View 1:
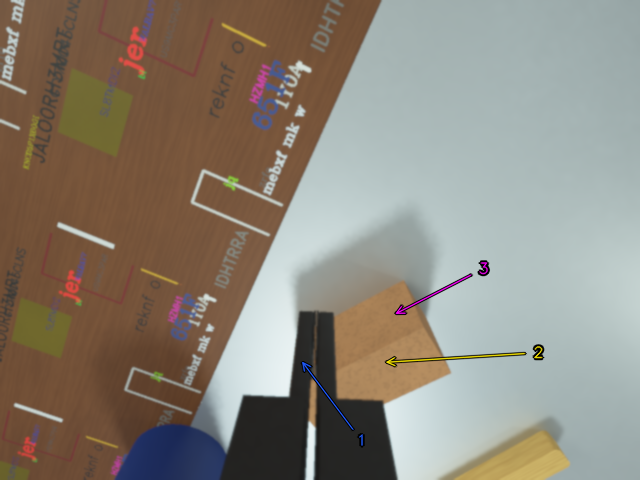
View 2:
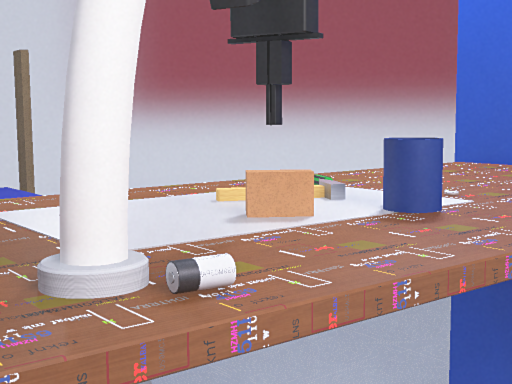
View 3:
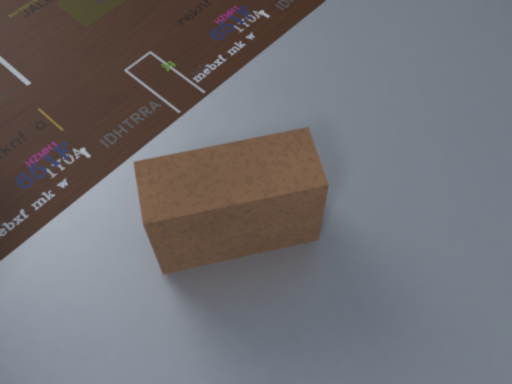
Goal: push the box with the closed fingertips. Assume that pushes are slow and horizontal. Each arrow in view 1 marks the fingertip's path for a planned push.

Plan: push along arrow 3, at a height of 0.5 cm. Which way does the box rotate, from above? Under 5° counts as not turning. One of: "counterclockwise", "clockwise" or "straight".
straight

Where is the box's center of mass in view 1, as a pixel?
[364, 352]
